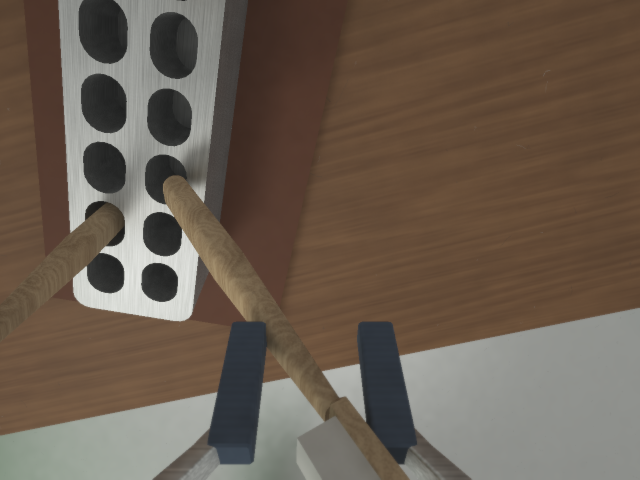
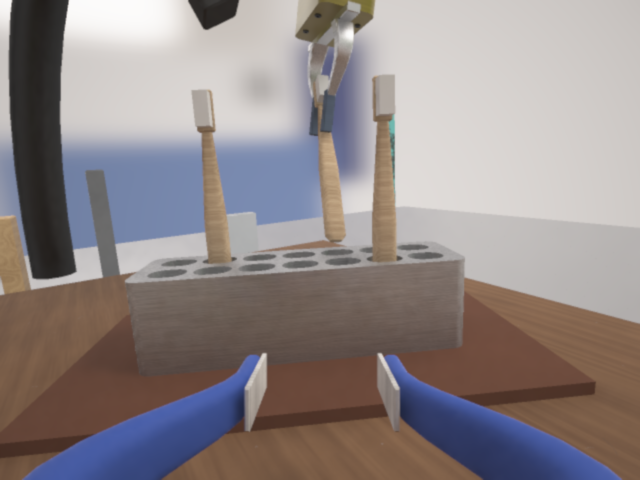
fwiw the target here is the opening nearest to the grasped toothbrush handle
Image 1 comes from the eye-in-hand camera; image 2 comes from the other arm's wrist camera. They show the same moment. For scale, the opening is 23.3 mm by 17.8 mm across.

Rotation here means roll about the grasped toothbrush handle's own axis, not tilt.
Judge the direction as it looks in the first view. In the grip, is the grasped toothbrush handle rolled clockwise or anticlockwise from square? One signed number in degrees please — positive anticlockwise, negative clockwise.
-2

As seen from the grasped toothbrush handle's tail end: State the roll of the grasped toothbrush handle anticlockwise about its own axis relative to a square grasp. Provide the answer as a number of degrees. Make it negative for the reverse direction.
-2

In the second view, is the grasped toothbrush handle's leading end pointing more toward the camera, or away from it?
toward
